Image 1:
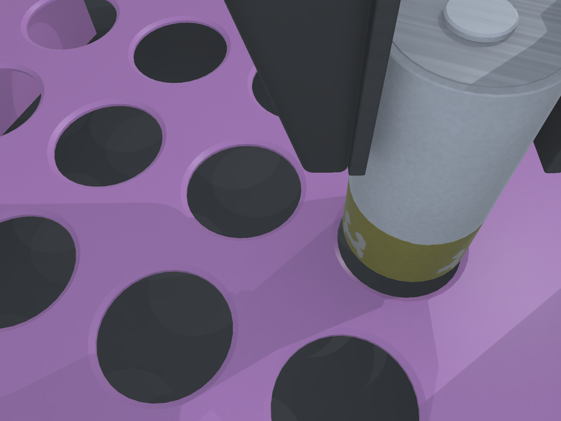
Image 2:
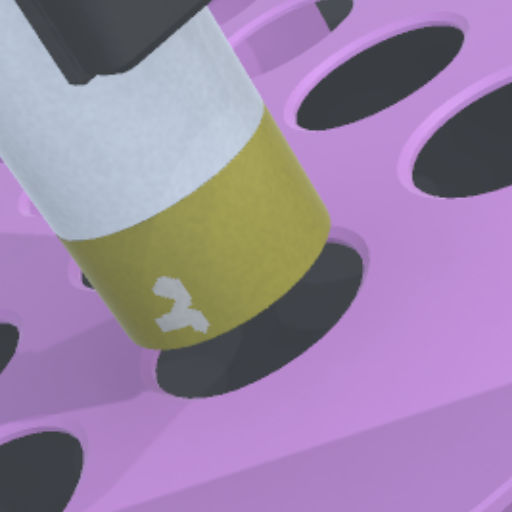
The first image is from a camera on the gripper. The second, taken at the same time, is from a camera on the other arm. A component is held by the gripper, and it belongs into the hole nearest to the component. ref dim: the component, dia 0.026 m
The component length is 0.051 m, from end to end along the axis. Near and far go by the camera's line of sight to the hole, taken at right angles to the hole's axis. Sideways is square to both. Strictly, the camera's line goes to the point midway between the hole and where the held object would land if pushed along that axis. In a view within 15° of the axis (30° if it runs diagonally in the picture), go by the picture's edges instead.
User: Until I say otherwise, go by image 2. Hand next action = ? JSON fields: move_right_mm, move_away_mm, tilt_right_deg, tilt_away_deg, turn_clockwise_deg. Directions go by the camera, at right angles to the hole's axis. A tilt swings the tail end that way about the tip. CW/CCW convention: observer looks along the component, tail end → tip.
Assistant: {"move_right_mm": 0.1, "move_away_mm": 0.0, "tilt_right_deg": 0, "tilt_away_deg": 0, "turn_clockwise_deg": 0}
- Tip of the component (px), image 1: (404, 225)
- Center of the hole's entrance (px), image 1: (399, 238)
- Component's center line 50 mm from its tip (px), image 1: (478, 20)
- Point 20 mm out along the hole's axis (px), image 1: (419, 184)
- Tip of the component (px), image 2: (228, 272)
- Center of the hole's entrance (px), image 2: (252, 308)
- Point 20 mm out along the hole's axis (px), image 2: (161, 167)
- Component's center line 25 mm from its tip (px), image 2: (108, 87)
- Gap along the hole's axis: 5 mm
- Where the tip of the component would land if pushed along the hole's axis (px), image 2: (251, 308)
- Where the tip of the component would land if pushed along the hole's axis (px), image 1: (399, 238)
